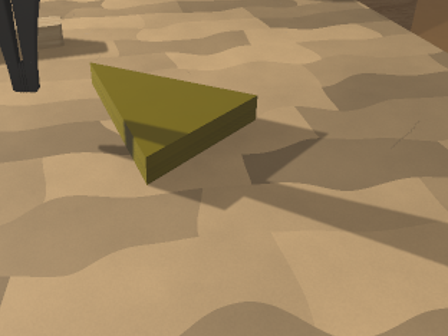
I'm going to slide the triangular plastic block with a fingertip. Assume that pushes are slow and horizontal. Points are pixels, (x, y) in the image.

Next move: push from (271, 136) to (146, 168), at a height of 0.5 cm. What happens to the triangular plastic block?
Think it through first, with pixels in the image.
In the image, it goes mostly left.
The center of mass is at (161, 111).
The push's line passes below the center of mass.
Pushing left, below the center of mass, turns it clockwise.
Answer: It slides, and turns clockwise by about 10° (seen from above).
